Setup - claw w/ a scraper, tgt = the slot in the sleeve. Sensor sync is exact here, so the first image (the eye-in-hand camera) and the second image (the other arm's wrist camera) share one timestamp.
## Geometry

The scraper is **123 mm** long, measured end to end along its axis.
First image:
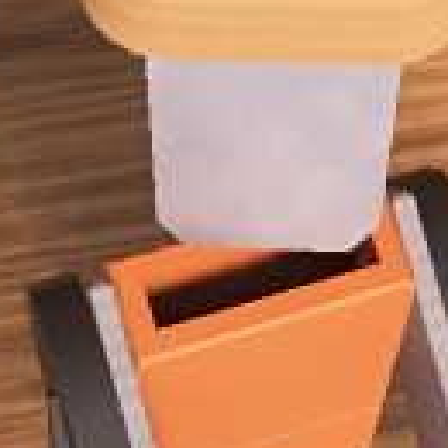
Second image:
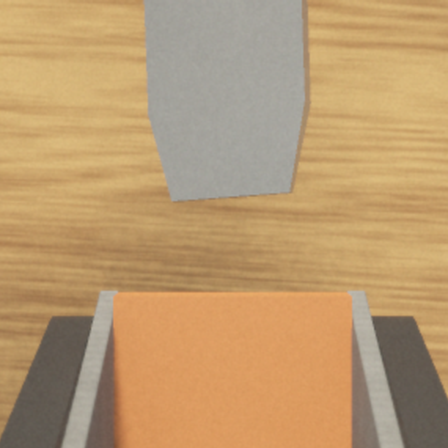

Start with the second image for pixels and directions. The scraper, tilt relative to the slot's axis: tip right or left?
right

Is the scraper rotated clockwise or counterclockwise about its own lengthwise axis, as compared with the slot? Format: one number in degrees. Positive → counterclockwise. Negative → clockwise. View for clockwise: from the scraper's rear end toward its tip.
-19.3

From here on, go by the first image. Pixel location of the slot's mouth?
(261, 271)

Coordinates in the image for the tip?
(267, 242)

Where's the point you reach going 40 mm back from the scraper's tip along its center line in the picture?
(274, 55)

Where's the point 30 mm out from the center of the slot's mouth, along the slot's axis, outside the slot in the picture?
(280, 140)

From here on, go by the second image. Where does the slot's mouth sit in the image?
(232, 294)

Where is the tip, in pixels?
(231, 197)

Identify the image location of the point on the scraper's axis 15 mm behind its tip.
(225, 32)

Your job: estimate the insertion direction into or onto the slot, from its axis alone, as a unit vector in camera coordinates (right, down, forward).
[0.00, 1.00, 0.03]

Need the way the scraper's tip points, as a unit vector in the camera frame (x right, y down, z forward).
[0.03, 1.00, 0.03]

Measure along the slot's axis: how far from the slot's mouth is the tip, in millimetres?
8.9 mm

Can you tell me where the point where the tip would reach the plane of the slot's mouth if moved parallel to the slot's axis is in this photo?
(231, 294)

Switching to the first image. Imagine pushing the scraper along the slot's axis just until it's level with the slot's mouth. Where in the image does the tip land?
(262, 277)

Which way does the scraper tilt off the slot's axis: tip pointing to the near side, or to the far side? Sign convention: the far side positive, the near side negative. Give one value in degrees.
0.9
